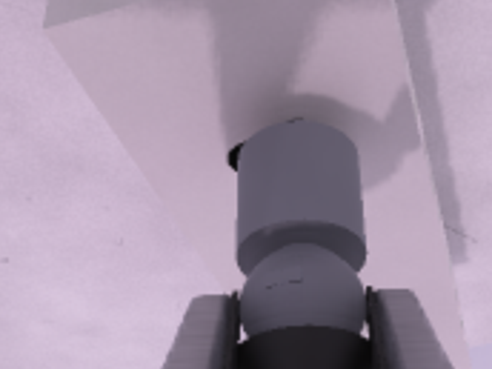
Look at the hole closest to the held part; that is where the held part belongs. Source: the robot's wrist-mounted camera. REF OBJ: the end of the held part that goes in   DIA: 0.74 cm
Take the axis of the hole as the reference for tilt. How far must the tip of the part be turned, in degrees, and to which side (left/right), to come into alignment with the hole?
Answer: 1.8 degrees, left

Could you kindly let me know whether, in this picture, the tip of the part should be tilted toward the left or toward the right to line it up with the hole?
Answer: The tip should be tilted toward the left.

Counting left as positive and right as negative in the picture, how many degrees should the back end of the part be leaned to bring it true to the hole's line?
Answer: -1.8°

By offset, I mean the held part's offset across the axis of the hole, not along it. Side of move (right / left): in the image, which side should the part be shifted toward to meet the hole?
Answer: Left

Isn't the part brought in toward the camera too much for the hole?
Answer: Yes

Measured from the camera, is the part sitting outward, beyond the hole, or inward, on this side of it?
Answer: Inward

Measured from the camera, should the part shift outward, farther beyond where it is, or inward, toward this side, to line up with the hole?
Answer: Outward
